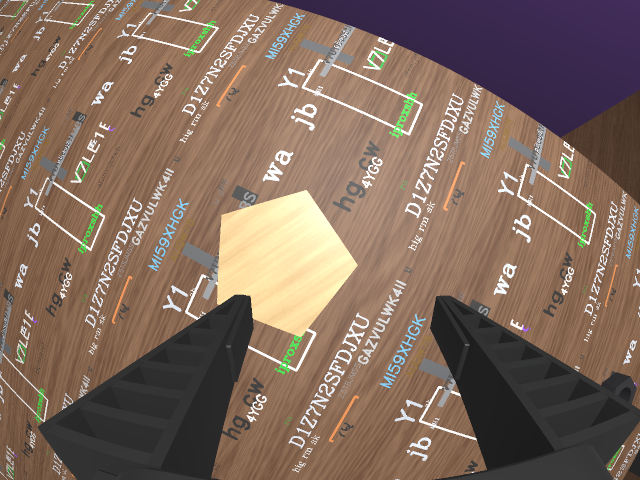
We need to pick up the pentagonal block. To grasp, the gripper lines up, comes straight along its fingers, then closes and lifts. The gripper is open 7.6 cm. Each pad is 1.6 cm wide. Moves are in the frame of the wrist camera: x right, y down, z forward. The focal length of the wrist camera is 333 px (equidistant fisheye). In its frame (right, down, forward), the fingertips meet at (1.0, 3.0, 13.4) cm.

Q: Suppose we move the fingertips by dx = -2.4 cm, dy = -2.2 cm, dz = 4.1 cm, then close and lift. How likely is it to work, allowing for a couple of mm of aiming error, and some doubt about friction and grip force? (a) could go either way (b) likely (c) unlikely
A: b
